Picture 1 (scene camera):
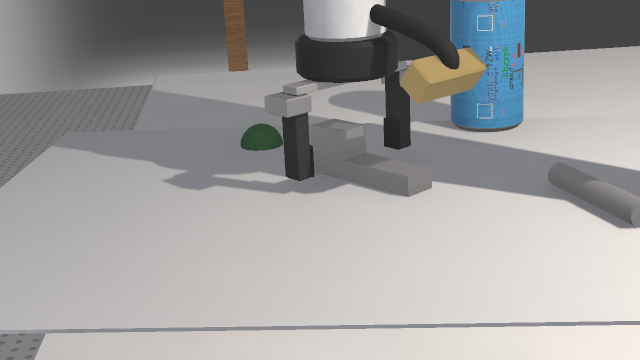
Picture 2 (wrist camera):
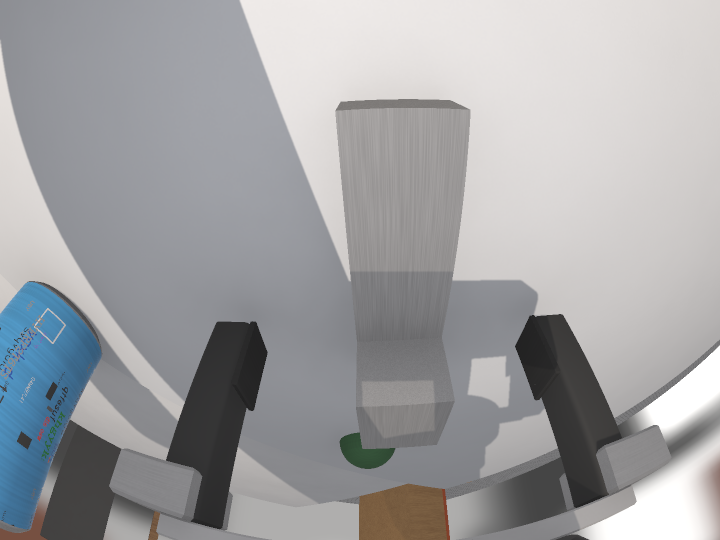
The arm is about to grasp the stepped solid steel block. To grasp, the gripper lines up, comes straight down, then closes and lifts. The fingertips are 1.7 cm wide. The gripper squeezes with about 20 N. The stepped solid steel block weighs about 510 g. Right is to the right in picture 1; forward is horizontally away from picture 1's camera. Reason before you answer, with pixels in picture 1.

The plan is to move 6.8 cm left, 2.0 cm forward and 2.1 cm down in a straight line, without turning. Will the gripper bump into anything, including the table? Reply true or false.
Path of the gripper's tip: [350, 160] to [268, 182]
Height above the table: 1.1 cm to -0.9 cm
After 4.1 cm, a finger hits the table at [352, 161].
Answer: true
